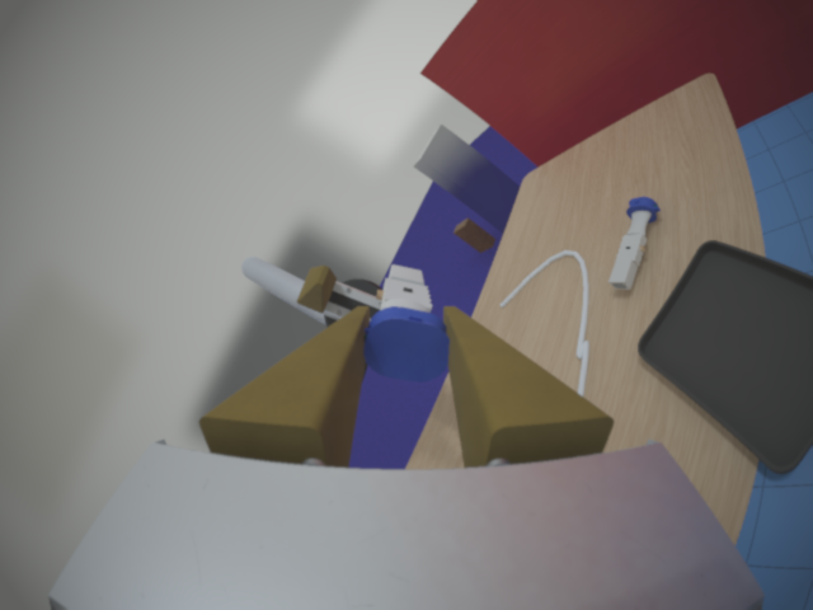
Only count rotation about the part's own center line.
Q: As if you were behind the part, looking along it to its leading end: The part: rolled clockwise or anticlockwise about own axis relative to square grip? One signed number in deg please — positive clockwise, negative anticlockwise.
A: +13
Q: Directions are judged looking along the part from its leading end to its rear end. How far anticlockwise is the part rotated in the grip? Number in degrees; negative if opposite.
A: +13
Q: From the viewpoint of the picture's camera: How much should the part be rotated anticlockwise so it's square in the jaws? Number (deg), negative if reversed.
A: +13
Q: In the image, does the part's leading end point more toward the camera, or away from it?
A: Away
